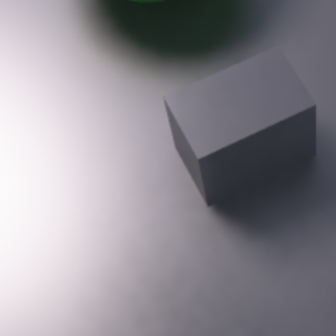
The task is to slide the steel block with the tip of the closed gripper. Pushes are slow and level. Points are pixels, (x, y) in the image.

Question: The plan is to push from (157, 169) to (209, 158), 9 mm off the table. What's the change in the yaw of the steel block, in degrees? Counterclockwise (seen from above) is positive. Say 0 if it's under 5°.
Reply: 0
